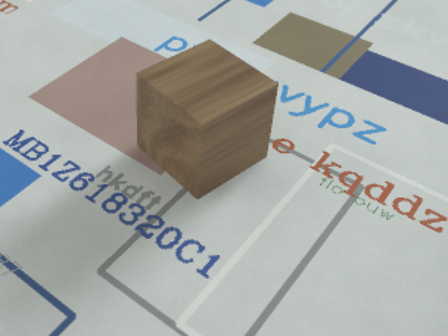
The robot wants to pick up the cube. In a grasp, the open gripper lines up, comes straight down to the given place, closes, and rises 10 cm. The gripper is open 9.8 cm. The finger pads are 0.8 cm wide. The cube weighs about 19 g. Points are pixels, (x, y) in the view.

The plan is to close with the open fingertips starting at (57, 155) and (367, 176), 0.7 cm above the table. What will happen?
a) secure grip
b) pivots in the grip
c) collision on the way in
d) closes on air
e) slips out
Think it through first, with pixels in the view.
Way in: clear.
The fingers overlap it by 2.4 cm from their tips.
They meet a corner or a slope.
That's too steep for friction to hold.
Answer: e
